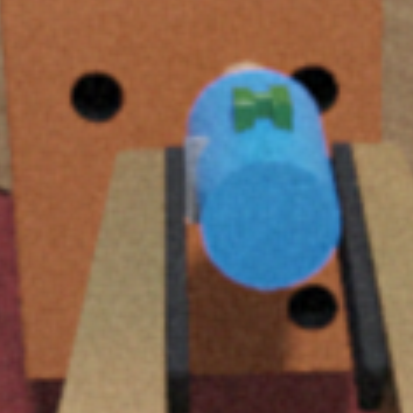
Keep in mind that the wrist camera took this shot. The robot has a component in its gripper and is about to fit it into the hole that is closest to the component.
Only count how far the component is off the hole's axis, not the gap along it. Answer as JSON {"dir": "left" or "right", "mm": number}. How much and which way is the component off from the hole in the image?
{"dir": "left", "mm": 8.8}
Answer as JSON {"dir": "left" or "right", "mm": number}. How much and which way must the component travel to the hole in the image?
{"dir": "right", "mm": 8.8}
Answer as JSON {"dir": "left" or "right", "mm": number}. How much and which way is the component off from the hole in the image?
{"dir": "left", "mm": 8.8}
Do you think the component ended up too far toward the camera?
Yes
